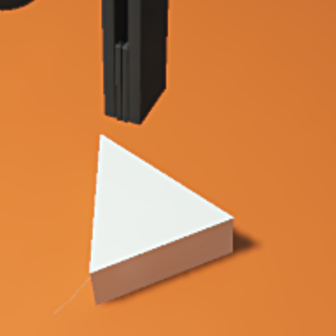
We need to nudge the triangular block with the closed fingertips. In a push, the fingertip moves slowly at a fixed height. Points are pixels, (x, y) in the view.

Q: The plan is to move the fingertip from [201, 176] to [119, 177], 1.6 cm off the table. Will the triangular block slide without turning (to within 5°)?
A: No
